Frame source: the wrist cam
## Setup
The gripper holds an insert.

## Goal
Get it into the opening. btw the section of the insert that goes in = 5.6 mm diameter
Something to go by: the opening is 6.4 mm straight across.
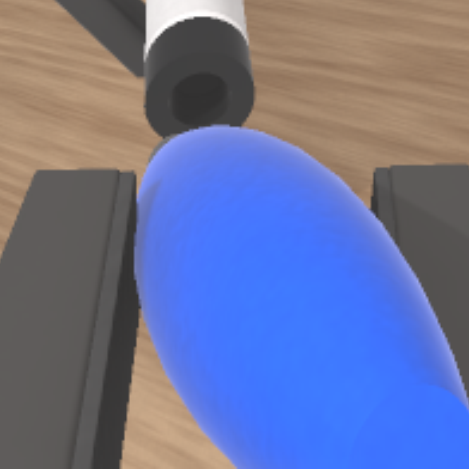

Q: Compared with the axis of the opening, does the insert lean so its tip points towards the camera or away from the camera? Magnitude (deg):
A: 29° away

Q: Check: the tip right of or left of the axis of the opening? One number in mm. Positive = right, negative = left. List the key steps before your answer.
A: Tip at [175, 165], opening at [200, 99]
Gap along the axis ≈ 6.5 mm
Pushed straight in, it lands at [174, 117]
Its miss has a component of 26.6 px left
Scale that way ≈ 9.75 px/mm
Offset = 26.6 / 9.75 = 2.7 mm
Answer: -2.7

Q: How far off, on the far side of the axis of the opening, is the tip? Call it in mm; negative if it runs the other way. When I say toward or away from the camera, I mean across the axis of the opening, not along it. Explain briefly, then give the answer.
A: Tip at [175, 165], opening at [200, 99]
Gap along the axis ≈ 6.5 mm
Pushed straight in, it lands at [174, 117]
Its miss has a component of 14.4 px away from the camera
Scale that way ≈ 8.19 px/mm
Offset = 14.4 / 8.19 = 1.8 mm
Answer: 1.8
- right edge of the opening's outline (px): [230, 95]
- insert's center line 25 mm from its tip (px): [235, 242]
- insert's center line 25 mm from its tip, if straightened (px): [180, 427]
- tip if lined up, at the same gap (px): [202, 146]
